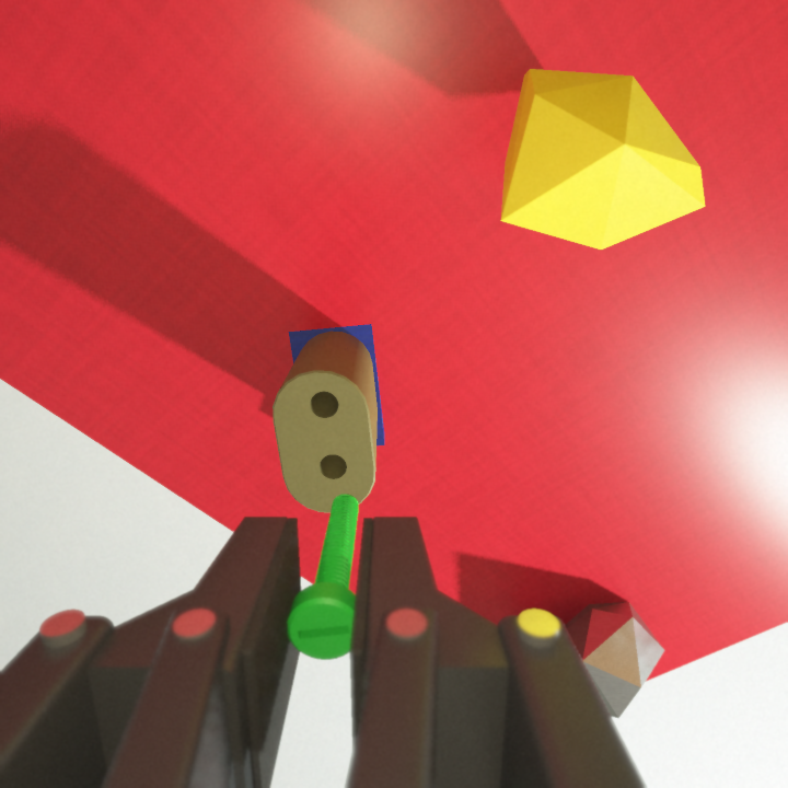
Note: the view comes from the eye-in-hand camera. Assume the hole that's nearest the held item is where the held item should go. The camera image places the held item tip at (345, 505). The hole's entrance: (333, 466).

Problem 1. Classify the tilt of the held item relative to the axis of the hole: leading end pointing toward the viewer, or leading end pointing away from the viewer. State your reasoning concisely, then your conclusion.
If it were straight, the held item would be seen about 31° from end-on
It's seen about 29° from end-on
Its back end leans 31 - 29 = 2° toward the viewer, so its leading end points away from the viewer
So: away
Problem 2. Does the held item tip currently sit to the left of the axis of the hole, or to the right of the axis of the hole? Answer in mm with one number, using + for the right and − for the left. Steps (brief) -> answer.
Leading end at (345, 505), hole at (333, 466)
Gap along the axis ≈ 14.5 mm
Pushed straight in, it lands at (349, 474)
Its miss has a component of 17.4 px to the right
Scale that way ≈ 4.11 px/mm
Offset = 17.4 / 4.11 = 4.2 mm
So: 4.2
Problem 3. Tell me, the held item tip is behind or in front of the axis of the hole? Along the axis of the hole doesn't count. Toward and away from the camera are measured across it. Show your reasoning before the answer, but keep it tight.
Leading end at (345, 505), hole at (333, 466)
Gap along the axis ≈ 14.5 mm
Pushed straight in, it lands at (349, 474)
Its miss has a component of 5.2 px away from the viewer
Scale that way ≈ 3.68 px/mm
Offset = 5.2 / 3.68 = 1.4 mm
So: behind
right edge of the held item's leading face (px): (358, 507)
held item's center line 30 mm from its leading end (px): (330, 591)
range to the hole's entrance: 13.7 cm
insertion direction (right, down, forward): [-0.02, -0.33, 0.94]
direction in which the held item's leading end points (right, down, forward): [0.00, -0.29, 0.96]
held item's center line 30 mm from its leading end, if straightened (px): (334, 597)
